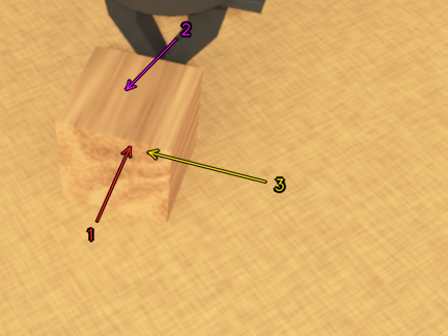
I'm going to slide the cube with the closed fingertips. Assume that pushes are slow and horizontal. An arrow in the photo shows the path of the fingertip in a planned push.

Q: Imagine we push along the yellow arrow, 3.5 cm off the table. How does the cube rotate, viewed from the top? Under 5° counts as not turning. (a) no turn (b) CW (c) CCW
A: b
